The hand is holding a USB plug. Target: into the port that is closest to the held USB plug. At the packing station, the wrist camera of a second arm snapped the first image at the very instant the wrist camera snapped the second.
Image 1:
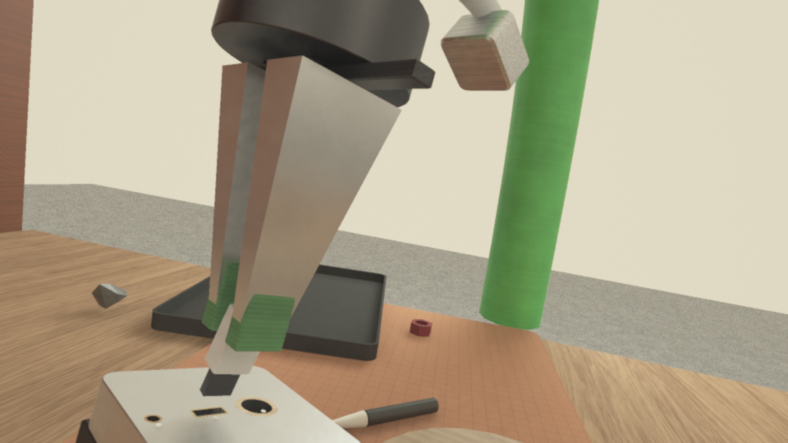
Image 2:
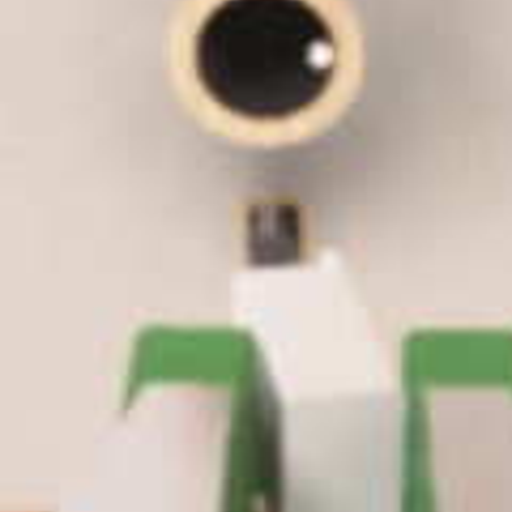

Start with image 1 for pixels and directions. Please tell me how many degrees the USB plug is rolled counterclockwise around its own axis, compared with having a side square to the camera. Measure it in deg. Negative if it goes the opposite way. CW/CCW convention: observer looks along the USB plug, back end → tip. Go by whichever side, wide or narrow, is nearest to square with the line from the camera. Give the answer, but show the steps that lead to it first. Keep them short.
Across its tip, its midline runs from [200, 393] to [228, 392]
Square to the camera, that would run from [200, 388] to [229, 397]
So it's rolled about 34° counterclockwise
Answer: 34

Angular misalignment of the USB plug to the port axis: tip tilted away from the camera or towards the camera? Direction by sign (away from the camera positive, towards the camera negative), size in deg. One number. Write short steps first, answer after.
If it were straight, the USB plug would be seen about 67° from end-on
It's seen about 59° from end-on
Its back end leans 67 - 59 = 8° towards the camera, so its tip points away from the camera
Answer: 8

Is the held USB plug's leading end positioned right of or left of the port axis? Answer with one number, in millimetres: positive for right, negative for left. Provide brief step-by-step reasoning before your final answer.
Tip at [215, 393], port at [209, 411]
Gap along the axis ≈ 7.6 mm
Pushed straight in, it lands at [210, 411]
Its miss has a component of 0.4 px right
Scale that way ≈ 2.61 px/mm
Offset = 0.4 / 2.61 = 0.2 mm
Answer: 0.2
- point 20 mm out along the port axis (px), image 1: [222, 363]
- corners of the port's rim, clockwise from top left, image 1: [191, 410], [221, 407], [226, 413], [197, 416]
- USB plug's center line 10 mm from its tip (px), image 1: [225, 371]
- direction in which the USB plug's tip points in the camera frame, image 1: [-0.43, 0.90, 0.10]
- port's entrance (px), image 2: [275, 262]
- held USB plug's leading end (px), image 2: [268, 292]
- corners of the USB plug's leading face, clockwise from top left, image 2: [243, 236], [290, 233], [291, 347], [245, 351]
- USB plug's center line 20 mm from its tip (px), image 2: [306, 386]
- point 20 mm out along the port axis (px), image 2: [269, 361]
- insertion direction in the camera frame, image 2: [0.02, -0.48, 0.88]
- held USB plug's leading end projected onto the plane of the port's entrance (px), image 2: [270, 257]
